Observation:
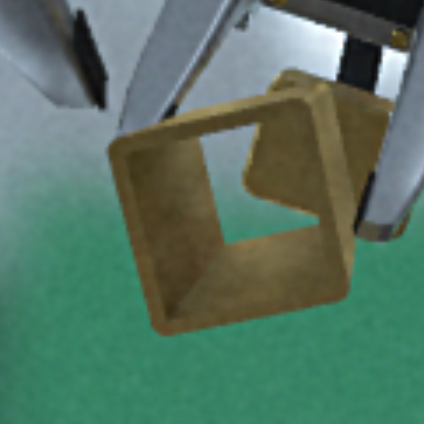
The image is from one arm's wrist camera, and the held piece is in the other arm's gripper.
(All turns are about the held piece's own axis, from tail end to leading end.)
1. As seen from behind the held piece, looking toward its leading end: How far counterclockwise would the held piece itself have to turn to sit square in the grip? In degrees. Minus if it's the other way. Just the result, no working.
31
